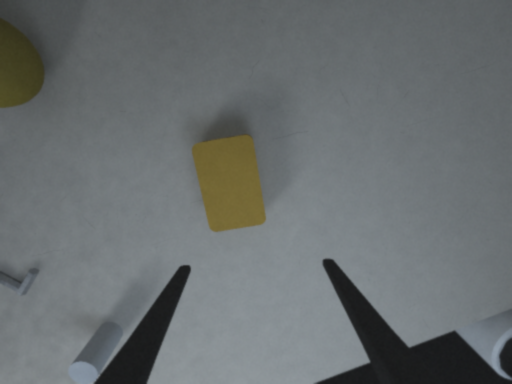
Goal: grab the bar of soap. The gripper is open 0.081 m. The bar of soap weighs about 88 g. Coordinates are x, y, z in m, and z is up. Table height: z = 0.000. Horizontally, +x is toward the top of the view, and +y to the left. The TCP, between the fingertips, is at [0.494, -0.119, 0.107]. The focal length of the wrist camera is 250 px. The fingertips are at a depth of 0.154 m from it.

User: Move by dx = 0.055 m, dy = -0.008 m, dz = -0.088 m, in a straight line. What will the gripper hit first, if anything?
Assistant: The bar of soap
